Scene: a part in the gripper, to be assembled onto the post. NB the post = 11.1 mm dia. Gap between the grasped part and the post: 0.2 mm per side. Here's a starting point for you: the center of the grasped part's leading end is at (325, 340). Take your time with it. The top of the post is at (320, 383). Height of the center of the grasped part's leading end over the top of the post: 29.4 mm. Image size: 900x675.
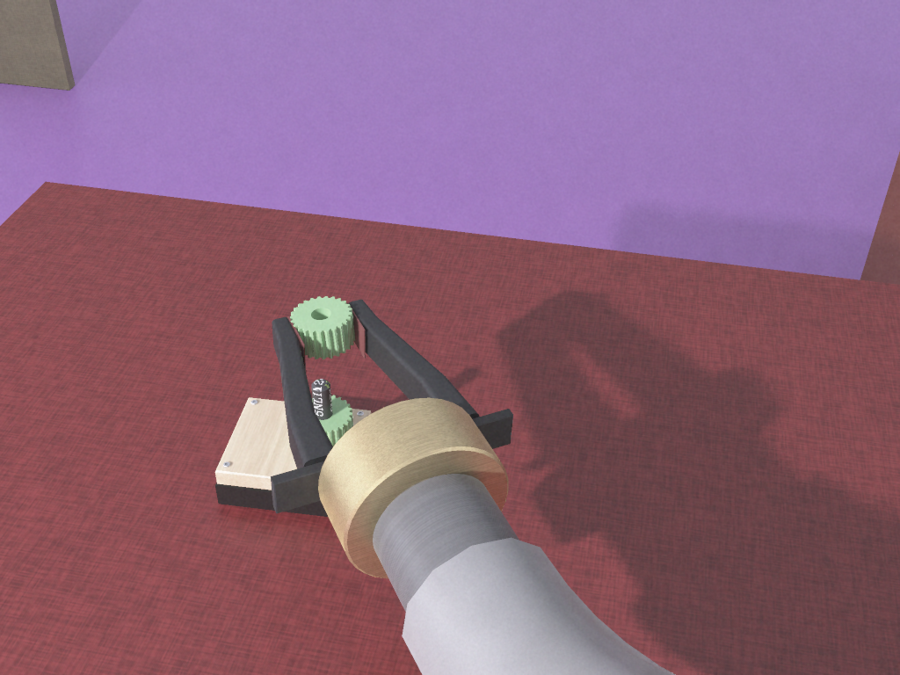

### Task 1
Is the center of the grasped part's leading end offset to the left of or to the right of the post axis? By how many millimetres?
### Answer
5 mm right

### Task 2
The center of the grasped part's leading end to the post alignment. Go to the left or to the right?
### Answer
left

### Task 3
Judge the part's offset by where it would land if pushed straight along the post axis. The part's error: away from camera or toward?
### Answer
Away from the camera.

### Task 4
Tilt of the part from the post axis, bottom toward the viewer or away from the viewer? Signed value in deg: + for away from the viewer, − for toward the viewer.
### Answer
-1

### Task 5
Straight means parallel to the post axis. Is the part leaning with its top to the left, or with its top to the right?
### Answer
Top to the left

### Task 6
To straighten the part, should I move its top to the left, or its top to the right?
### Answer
Top to the right

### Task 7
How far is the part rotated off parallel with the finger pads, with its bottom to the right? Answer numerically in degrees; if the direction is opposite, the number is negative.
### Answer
4
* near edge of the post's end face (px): (321, 387)
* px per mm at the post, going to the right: 1.7
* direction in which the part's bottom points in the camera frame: [0.04, 0.79, 0.61]
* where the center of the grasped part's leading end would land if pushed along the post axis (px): (328, 379)
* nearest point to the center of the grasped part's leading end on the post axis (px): (317, 343)
